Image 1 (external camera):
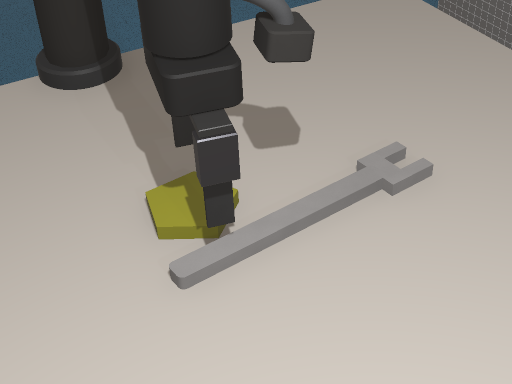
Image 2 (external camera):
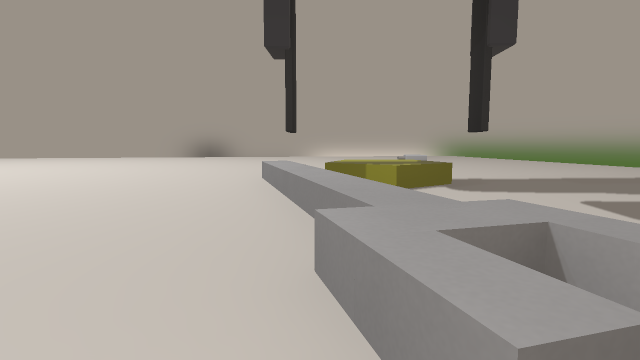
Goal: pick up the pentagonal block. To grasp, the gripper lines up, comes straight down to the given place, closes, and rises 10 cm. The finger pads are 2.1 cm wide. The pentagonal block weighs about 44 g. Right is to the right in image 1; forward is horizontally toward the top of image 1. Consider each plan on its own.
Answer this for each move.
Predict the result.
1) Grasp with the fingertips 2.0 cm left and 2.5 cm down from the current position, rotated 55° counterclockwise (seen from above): It's held firmly, and lifts cleanly.
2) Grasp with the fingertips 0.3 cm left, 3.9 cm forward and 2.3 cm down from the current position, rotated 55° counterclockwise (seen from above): It slips out as the fingers close.
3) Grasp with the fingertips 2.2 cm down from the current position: A finger hits the wrench on the way in.
